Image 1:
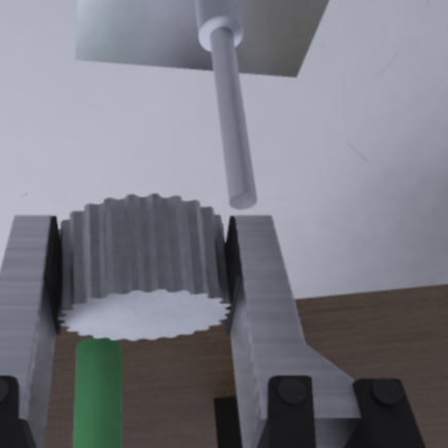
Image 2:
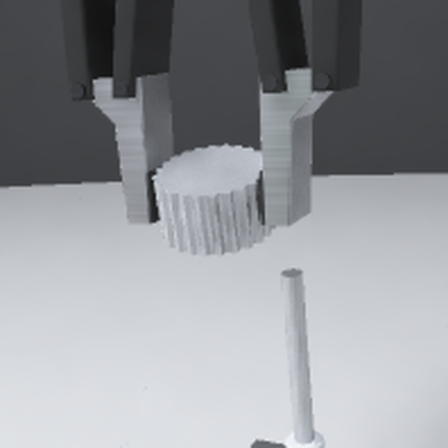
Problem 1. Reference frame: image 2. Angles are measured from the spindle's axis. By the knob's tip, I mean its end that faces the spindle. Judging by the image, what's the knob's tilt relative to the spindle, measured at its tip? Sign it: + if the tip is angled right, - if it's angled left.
2°

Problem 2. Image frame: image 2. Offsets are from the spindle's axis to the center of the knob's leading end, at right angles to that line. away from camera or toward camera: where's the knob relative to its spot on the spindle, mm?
away from camera, 14 mm

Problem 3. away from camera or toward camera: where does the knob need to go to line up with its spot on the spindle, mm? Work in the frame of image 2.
toward camera, 14 mm

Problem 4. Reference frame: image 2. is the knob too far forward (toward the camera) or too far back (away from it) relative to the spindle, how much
too far back, 14 mm

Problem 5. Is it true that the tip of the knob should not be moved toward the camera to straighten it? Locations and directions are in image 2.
No

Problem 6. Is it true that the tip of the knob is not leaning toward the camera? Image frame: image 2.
Yes

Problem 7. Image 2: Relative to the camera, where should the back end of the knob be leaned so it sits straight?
Away from the camera

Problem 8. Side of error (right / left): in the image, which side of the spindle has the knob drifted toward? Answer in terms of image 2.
Left
